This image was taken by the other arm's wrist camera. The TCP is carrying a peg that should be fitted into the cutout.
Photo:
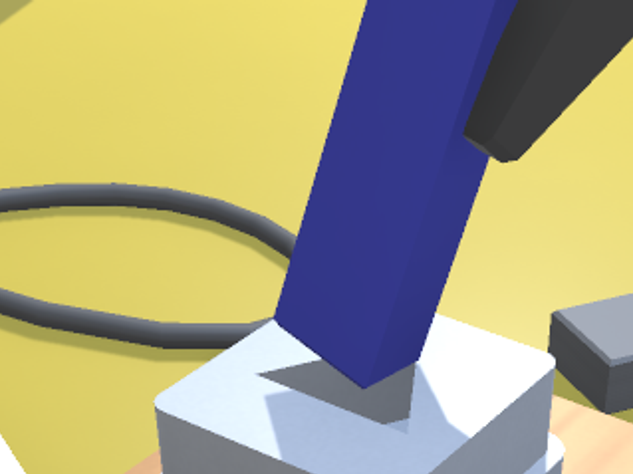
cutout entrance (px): (360, 380)
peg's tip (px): (351, 359)
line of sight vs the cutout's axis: 59°
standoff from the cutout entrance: 3 mm
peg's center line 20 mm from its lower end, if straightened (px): (350, 178)
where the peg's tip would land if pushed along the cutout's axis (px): (351, 387)
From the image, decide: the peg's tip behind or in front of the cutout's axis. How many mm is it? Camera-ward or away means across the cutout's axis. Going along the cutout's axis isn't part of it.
1 mm in front
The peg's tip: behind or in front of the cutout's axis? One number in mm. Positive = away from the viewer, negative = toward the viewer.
-1
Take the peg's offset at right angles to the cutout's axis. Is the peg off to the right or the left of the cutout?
It's off to the left.
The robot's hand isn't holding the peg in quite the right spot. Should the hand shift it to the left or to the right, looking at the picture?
It should shift it to the right.
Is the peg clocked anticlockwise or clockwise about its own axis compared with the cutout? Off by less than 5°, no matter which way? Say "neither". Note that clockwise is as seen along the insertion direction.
clockwise
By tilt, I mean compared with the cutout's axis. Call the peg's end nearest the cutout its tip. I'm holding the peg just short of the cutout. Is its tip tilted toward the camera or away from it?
Toward the camera.
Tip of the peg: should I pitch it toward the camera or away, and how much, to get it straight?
Away, 13°
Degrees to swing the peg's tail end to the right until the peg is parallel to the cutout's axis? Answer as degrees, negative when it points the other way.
-18
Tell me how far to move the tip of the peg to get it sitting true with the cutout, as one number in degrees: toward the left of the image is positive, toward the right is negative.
-18°
